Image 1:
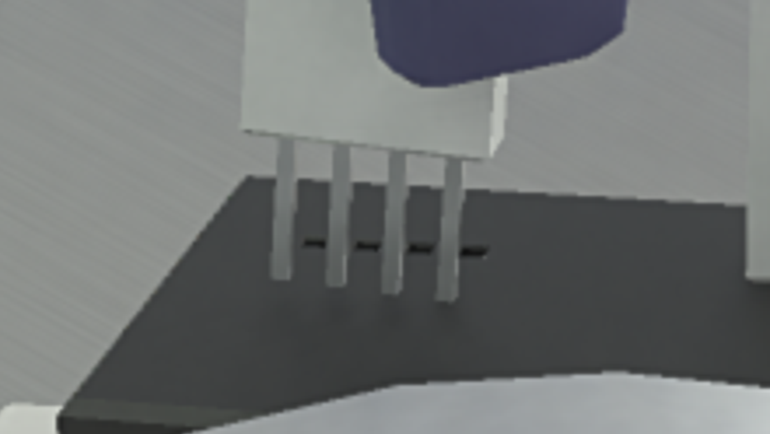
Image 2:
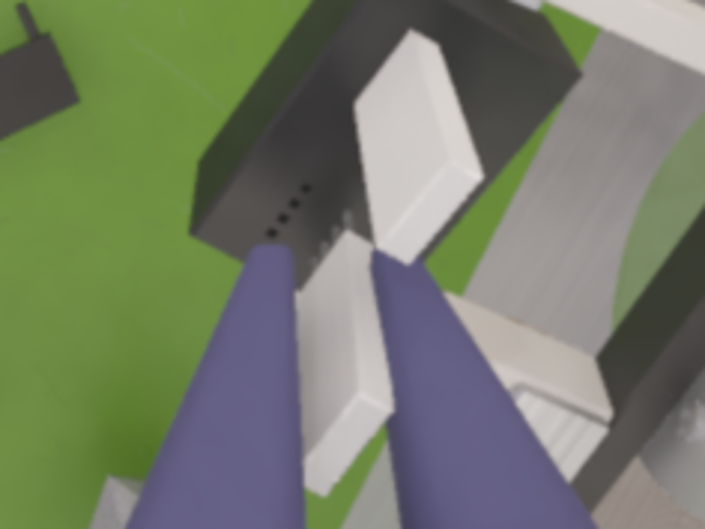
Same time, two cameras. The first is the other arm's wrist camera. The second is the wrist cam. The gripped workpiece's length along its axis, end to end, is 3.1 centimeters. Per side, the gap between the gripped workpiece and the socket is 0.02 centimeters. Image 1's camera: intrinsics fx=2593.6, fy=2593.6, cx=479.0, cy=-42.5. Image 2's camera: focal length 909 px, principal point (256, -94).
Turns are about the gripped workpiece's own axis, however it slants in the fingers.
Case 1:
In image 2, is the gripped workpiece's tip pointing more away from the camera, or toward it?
Away
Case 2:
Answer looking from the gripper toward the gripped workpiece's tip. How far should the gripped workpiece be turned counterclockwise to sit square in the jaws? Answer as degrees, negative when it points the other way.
31
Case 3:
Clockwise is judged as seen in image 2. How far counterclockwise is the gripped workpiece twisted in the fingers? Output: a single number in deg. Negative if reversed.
-31
